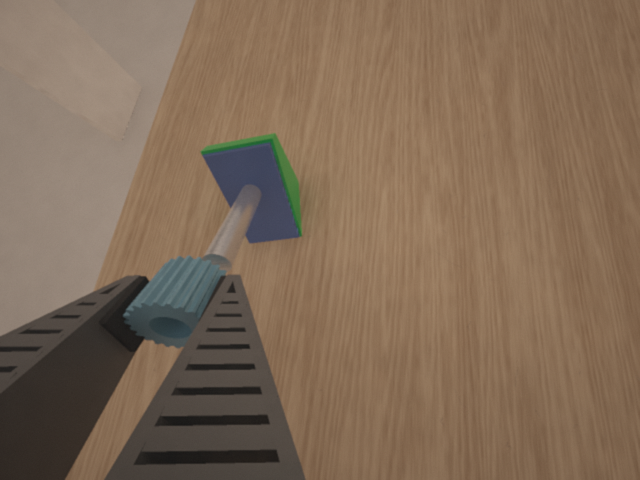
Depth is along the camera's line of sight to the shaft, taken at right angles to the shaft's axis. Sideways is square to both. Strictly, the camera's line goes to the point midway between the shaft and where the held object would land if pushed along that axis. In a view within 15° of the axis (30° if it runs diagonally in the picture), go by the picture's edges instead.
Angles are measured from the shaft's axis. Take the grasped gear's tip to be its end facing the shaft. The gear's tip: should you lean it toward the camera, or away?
toward
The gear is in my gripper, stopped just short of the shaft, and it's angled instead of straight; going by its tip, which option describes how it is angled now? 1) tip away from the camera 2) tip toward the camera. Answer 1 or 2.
1
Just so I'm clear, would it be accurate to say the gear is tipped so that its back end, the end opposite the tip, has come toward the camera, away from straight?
Yes
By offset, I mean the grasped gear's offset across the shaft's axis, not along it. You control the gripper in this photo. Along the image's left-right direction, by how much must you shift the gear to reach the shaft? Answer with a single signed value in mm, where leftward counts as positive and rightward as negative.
-3 mm
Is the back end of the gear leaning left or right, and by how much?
Left, 2°
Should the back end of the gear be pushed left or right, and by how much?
Right, 2°
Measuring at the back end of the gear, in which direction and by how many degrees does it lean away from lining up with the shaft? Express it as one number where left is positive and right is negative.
+2°
